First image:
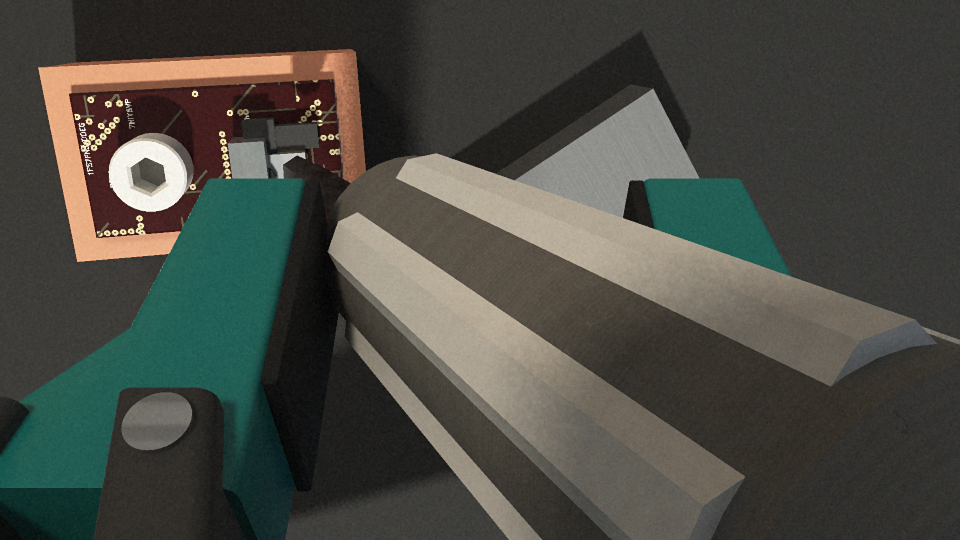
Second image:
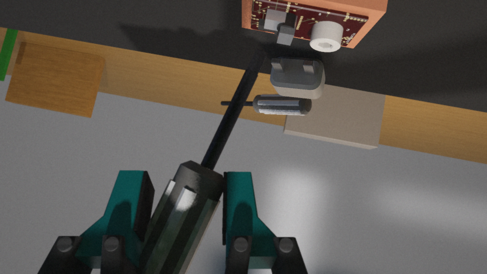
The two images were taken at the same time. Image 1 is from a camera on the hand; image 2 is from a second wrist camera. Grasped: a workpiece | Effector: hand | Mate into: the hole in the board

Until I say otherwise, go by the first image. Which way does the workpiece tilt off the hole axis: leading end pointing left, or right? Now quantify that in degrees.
13.9 deg left
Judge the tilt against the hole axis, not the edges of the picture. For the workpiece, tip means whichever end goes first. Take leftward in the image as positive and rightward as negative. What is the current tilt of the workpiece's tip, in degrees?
13.9°
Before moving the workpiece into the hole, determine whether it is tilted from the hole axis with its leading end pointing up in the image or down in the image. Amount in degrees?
0.5 deg down
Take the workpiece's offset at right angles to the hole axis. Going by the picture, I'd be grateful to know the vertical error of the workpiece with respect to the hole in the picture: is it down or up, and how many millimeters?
Up, 1.2 mm
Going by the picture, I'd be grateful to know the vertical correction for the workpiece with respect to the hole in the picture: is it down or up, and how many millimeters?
Down, 1.2 mm
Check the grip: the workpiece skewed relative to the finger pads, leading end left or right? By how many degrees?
24.3 deg left
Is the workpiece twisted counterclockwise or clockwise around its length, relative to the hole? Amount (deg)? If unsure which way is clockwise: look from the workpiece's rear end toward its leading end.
2.4 deg clockwise
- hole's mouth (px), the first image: [147, 175]
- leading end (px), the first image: [297, 171]
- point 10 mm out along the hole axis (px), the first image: [135, 186]
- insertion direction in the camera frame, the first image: [-0.18, -0.29, 0.94]
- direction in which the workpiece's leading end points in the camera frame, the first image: [-0.41, -0.26, 0.87]
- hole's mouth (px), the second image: [324, 46]
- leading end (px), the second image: [261, 51]
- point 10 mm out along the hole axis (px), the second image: [320, 68]
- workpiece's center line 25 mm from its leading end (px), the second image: [236, 104]
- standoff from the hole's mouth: 7.6 mm
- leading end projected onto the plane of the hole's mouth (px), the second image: [265, 35]
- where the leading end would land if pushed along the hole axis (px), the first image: [299, 164]
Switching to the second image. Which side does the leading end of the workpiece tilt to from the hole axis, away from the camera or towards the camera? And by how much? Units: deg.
1.4 deg away
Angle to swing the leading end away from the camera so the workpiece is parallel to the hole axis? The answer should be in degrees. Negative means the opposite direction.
-1.4
